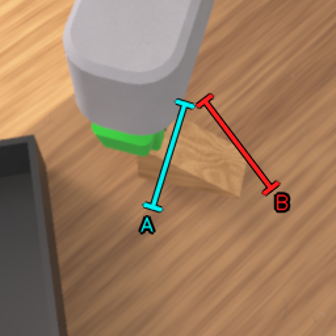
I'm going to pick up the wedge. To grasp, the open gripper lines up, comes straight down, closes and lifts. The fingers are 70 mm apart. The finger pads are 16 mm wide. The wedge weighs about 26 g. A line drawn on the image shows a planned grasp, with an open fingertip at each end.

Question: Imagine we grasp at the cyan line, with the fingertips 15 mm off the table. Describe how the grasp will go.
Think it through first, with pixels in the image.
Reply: Open fingertips: (152, 207) and (184, 103)
Way in: clear.
The fingers overlap it by 24 mm from their tips.
Width at the pads: 30 mm
Once gripped, the pads press on it head-on.
Weight: about 26 g
Center of mass: (179, 152), 6 mm horizontally from the middle of where it's gripped
The pads can hold that.
Answer: It's held firmly, and lifts cleanly.
